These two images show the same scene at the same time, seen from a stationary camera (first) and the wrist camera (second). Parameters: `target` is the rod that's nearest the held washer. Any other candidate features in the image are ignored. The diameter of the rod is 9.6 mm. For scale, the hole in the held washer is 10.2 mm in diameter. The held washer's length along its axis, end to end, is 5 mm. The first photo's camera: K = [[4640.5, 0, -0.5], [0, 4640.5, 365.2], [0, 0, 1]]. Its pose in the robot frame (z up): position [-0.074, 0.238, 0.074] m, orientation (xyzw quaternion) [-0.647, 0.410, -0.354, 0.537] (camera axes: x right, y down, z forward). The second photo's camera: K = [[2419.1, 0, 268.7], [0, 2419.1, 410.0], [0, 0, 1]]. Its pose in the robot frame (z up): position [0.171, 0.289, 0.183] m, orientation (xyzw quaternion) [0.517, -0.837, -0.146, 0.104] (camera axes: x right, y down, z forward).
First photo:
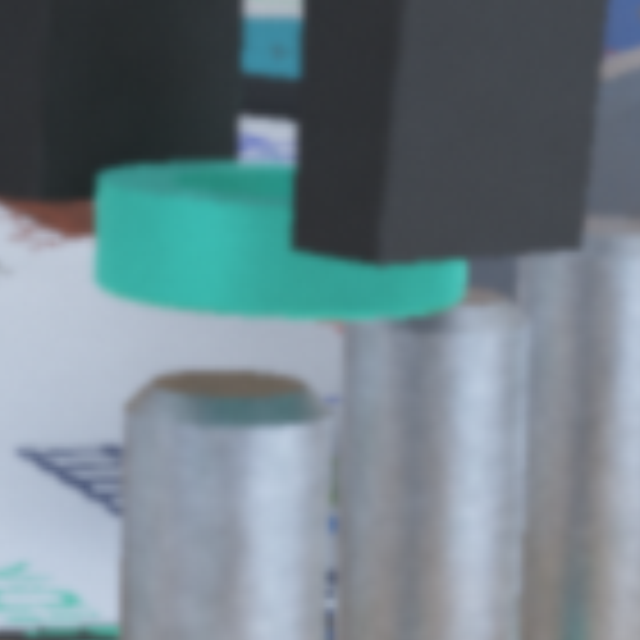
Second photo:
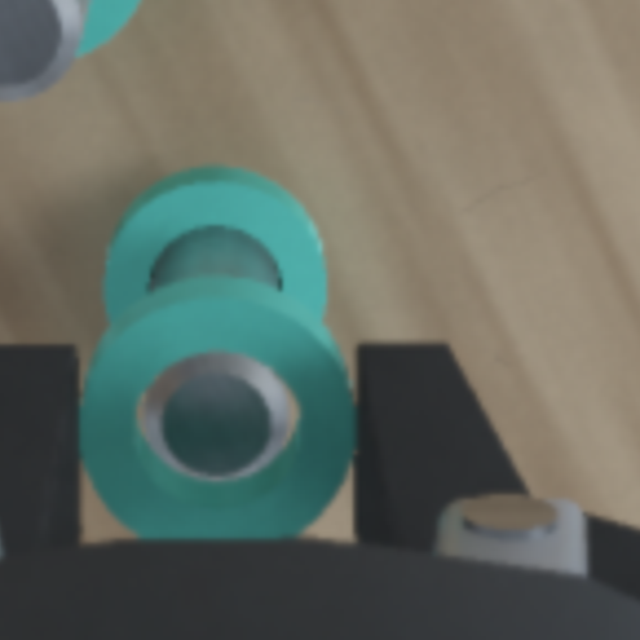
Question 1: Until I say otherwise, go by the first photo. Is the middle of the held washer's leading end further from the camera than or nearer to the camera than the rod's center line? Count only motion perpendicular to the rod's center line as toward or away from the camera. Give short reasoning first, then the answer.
The first photo: leading end at (278, 292), rod at (228, 383)
The second photo: leading end at (217, 404), rod at (216, 425)
Let g be the gap along the axis, d the offset away from the first photo's camera, and s the offset to the right in the first photo
s ≈ 2.2 mm
In the first photo it looks 4.2 mm out along the axis: 0.98 g + 0.18 d = 4.2
In the second photo it looks 0.1 mm across the axis (right is positive): -0.74 d + 0.68 s = 0.1
Solving: g = 3.9 mm, d = 1.9 mm
Answer: further

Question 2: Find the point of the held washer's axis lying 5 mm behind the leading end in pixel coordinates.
(283, 184)

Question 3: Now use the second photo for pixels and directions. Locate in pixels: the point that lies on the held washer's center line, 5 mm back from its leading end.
(217, 431)

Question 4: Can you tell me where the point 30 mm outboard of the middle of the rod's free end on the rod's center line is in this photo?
(218, 625)

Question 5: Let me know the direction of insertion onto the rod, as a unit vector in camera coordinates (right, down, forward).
[-0.02, -0.35, 0.94]

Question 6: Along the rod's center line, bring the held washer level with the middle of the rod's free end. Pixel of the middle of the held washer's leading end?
(217, 383)

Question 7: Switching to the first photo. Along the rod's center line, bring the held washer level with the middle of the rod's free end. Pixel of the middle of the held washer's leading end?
(276, 377)
